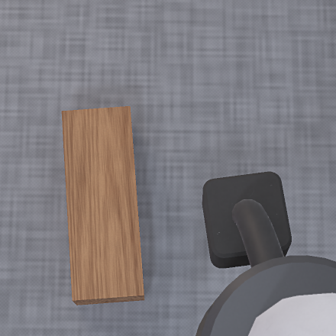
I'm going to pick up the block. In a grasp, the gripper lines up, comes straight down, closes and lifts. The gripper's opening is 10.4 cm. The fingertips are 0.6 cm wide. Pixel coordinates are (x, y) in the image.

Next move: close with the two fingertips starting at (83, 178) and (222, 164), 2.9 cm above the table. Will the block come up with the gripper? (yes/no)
no
